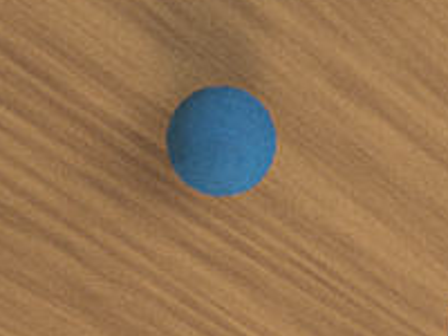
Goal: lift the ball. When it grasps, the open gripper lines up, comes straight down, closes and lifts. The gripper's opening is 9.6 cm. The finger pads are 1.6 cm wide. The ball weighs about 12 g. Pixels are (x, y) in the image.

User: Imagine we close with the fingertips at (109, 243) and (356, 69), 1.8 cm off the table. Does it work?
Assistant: Yes.
